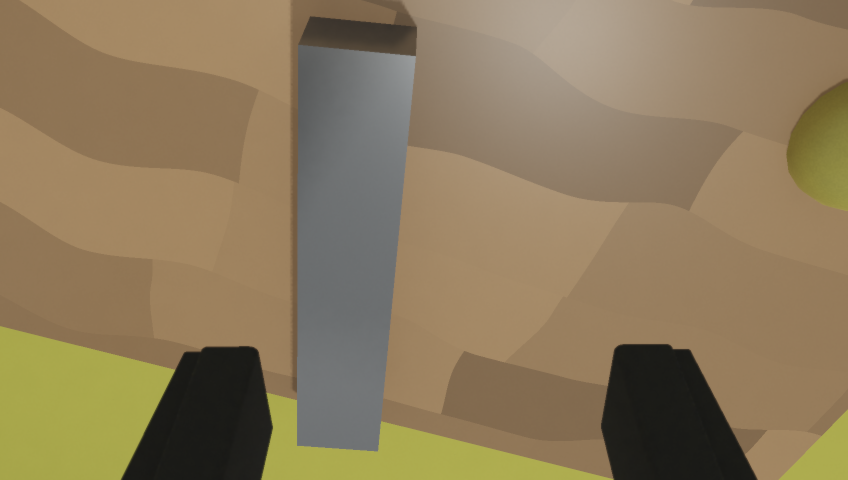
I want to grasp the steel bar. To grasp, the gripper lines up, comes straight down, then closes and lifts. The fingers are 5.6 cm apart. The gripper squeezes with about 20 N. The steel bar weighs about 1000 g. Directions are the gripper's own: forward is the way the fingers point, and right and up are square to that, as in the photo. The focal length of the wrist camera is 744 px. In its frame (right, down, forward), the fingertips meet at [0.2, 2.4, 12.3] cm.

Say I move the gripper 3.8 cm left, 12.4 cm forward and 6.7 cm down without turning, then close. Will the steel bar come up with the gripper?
Yes

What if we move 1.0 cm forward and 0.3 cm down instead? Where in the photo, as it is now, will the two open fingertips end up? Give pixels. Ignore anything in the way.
[276, 360] and [591, 358]

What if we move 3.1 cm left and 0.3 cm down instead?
[85, 402] and [418, 401]

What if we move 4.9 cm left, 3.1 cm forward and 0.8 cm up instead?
[39, 245] and [327, 243]

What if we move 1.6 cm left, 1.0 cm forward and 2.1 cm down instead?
[204, 429] and [496, 428]

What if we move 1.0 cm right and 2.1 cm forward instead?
[337, 308] and [635, 306]

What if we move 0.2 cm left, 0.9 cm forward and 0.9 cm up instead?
[260, 312] and [592, 310]

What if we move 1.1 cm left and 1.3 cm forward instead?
[216, 337] and [528, 335]
